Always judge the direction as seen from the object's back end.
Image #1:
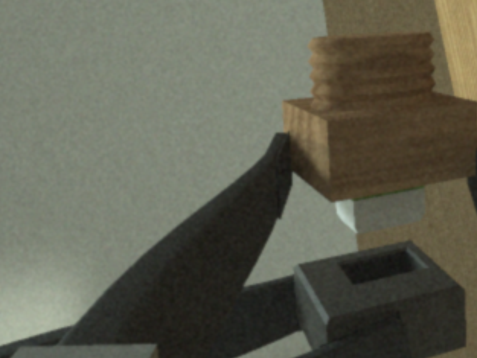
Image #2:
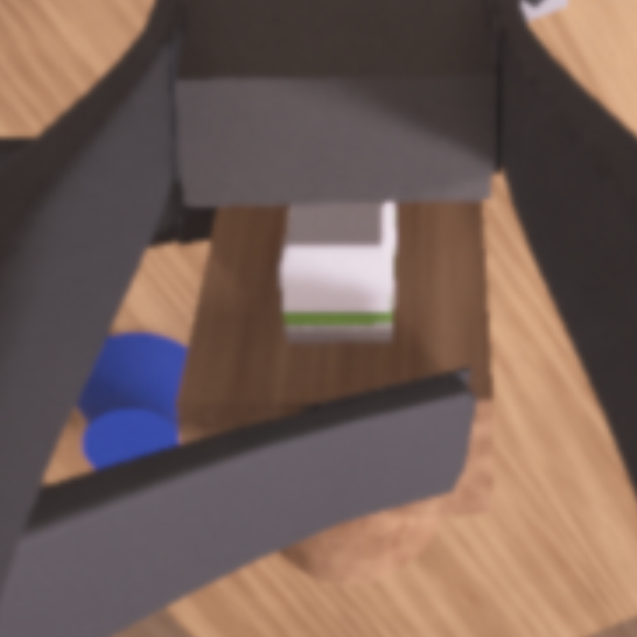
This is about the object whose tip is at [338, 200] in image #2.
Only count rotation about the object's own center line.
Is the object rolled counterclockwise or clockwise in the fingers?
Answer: counterclockwise
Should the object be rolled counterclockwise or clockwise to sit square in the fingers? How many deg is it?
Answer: clockwise, 24°
